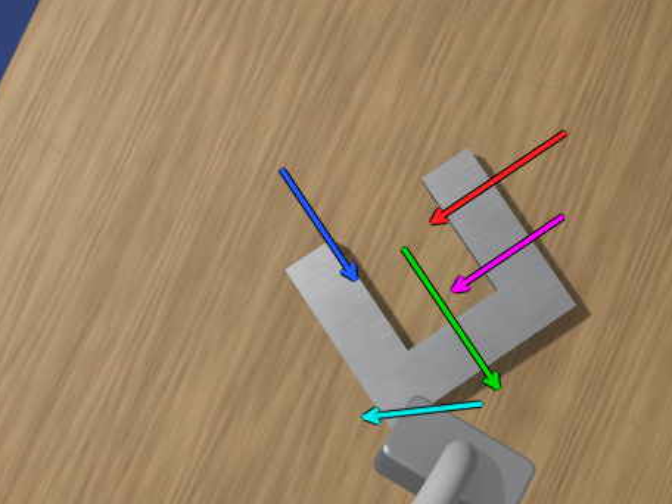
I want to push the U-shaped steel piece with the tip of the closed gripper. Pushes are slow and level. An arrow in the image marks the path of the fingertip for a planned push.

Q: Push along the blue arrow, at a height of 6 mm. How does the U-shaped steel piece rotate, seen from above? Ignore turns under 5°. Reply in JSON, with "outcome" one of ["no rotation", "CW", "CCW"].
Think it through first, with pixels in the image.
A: The push goes from [282, 170] to [354, 278].
In the image, it goes mostly down.
The center of mass is at [439, 300].
The push's line passes left of the center of mass.
Pushing down, left of the center of mass, turns it counterclockwise.
Answer: {"outcome": "CCW"}
